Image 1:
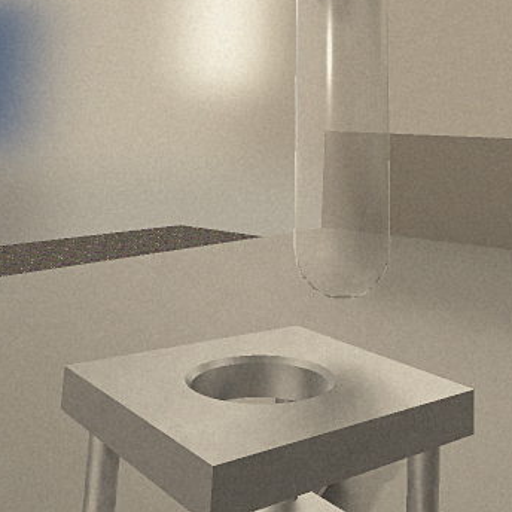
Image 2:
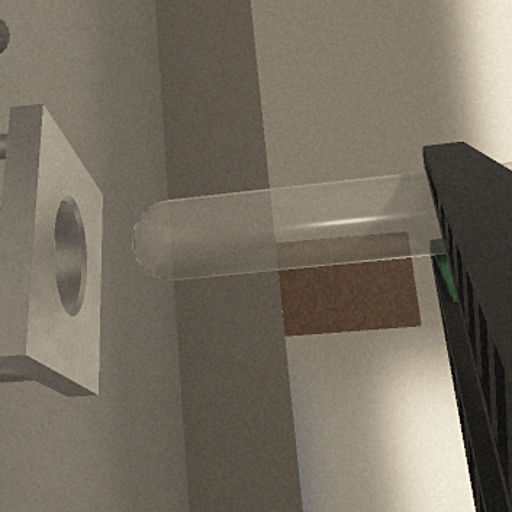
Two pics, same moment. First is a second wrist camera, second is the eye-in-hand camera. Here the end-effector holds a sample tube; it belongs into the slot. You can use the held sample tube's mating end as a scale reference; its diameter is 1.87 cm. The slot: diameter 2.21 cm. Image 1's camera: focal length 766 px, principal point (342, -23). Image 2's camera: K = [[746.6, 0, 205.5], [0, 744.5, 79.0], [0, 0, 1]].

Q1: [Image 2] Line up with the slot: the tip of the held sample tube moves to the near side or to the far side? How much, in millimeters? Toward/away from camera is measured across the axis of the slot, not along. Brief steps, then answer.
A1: Image 2: tip at (133, 243), slot at (71, 254)
Image 1: tip at (342, 297), slot at (261, 377)
Let g be the gap along the axis, d the offset away from image 2's camera, and s the offset downward in image 2
s ≈ -1.2 mm
In image 2 it looks 14.6 mm out along the axis: 0.96 g + 0.27 d = 14.6
In image 1 it looks 14.7 mm across the axis (right is positive): 0.58 d + 0.81 s = 14.7
Solving: g = 7.6 mm, d = 27.0 mm
Answer: 27.0 mm to the near side
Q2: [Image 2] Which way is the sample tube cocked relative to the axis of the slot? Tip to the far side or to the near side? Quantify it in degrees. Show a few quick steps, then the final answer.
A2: If it were straight, the sample tube would be seen about 79° from end-on
It's seen about 76° from end-on
Its tail end leans 79 - 76 = 3° to the near side, so its tip points to the far side
Answer: 3° to the far side
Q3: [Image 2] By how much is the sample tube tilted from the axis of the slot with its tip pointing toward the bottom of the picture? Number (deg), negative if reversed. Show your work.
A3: Tip at (133, 243)
50 mm back along its center line: (346, 221)
If it were straight, that would be at (346, 225)
The difference has a component of 3.6 px toward the top of the picture
At about 4.43 px/mm, that's 3.6 / 4.43 = 0.8 mm
Its tail end leans asin(0.8 / 50) = 1° that way, so its tip points toward the bottom of the picture
Answer: 1
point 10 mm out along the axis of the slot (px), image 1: (264, 310)
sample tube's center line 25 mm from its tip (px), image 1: (342, 163)
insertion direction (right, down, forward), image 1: [-0.04, 0.98, -0.19]
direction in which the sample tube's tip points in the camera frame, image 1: [0.00, 0.99, -0.16]
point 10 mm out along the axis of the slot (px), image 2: (120, 250)
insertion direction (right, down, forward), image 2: [-0.99, 0.10, 0.08]
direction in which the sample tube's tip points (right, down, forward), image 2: [-0.98, 0.13, 0.12]
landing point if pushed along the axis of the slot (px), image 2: (102, 246)
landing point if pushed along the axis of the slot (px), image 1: (340, 339)
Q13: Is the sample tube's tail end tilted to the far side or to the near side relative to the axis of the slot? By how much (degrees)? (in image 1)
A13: 2° to the near side
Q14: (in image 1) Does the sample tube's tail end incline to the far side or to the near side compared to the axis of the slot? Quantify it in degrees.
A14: 2° to the near side
